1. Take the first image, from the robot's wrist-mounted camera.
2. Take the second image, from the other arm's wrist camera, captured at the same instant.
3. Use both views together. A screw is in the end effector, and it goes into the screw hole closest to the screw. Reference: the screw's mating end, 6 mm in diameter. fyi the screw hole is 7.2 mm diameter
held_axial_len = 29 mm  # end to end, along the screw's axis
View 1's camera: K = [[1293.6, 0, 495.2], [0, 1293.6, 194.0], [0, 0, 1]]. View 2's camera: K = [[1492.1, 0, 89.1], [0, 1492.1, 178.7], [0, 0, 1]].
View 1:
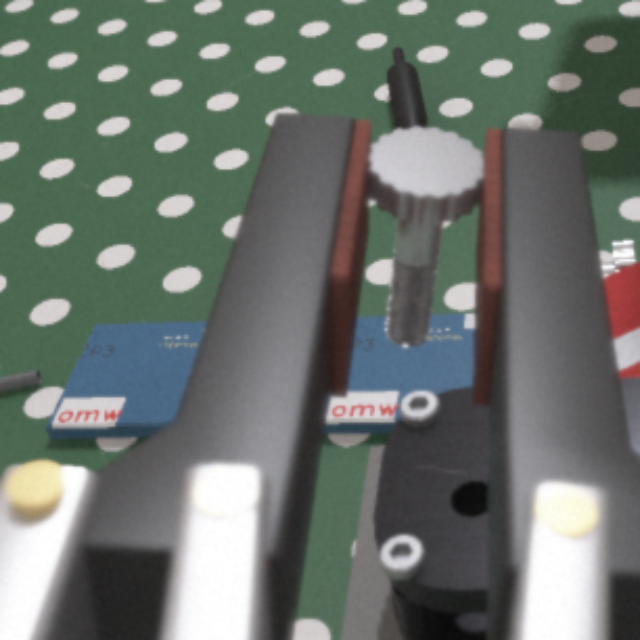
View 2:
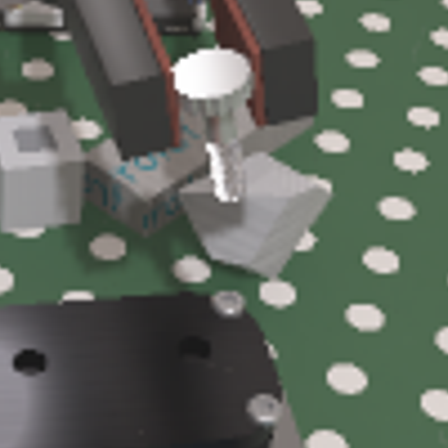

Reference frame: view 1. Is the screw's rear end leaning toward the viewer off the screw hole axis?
Yes
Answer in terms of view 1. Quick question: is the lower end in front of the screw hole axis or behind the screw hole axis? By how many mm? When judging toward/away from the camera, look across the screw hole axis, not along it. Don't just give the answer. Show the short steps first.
View 1: lower end at (407, 333), screw hole at (473, 498)
View 2: lower end at (230, 192), screw hole at (194, 348)
Let g be the gap along the axis, d the offset away from view 1's camera, and s the offset to the right in view 1
s ≈ -4.7 mm
In view 1 it looks 23.0 mm out along the axis: 0.65 g + 0.76 d + 0.01 s = 23.0
In view 2 it looks 30.1 mm out along the axis: 0.7 g - 0.61 d - 0.36 s = 30.1
Solving: g = 38.4 mm, d = -2.5 mm
Answer: In front, 2.5 mm
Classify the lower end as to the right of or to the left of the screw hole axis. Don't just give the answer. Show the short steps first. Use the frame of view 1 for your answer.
Lower end at (407, 333), screw hole at (473, 498)
Gap along the axis ≈ 38.1 mm
Pushed straight in, it lands at (445, 517)
Its miss has a component of 31.0 px to the left
Scale that way ≈ 6.55 px/mm
Offset = 31.0 / 6.55 = 4.7 mm
Answer: Left
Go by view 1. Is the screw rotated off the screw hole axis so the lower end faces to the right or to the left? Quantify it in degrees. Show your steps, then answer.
Lower end at (407, 333)
20 mm back along its center line: (420, 217)
If it were straight, that would be at (382, 216)
The difference has a component of 36.9 px to the right
At about 7.99 px/mm, that's 36.9 / 7.99 = 4.6 mm
Its rear end leans asin(4.6 / 20) = 13° that way, so its lower end points to the left
Answer: Left, 13°
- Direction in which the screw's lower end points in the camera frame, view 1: [-0.13, 0.79, 0.60]
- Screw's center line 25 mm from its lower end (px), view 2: (213, 89)
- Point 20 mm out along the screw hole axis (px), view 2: (204, 276)
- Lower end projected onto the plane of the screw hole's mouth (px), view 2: (210, 335)
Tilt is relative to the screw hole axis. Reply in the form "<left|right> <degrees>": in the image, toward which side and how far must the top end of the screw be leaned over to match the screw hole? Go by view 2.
right 13
